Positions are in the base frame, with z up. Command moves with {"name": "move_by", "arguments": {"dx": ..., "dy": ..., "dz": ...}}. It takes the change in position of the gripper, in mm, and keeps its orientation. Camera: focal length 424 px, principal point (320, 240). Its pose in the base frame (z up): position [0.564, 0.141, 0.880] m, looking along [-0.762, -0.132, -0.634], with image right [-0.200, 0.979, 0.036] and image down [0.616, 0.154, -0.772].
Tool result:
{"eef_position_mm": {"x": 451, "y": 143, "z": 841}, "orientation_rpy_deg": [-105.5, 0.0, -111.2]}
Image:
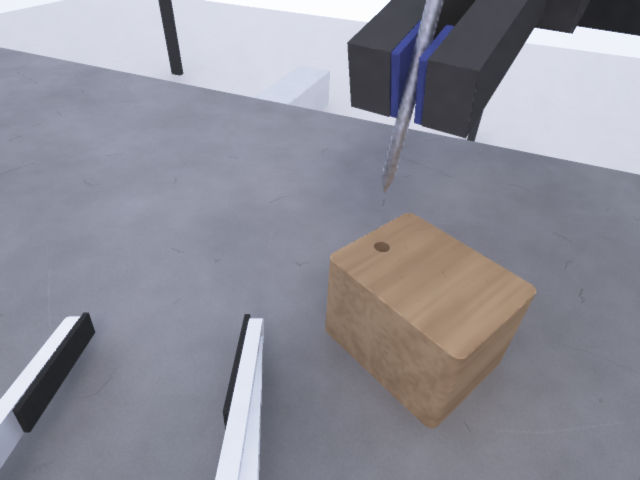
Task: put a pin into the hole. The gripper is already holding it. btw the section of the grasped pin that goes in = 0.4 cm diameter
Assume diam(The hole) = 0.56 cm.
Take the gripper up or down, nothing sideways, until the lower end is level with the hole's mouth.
{"name": "move_by", "arguments": {"dx": 0, "dy": 0, "dz": -22}}
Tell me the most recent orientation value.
[-105.5, 0.0, -111.2]
